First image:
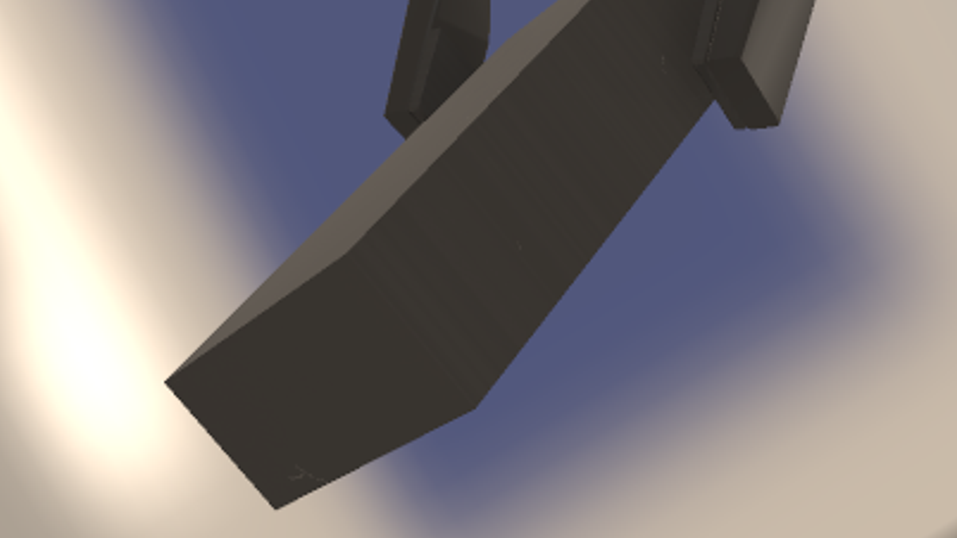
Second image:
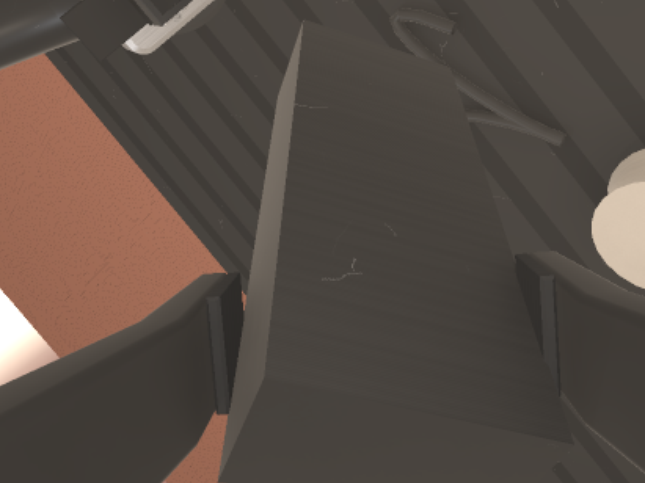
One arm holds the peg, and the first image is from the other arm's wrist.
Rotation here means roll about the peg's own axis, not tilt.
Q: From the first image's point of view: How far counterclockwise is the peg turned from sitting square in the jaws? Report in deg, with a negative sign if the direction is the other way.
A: 24
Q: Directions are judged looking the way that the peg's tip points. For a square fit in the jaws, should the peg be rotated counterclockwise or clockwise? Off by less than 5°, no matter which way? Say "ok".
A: Counterclockwise
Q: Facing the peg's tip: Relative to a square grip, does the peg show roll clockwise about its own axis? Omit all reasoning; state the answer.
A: No
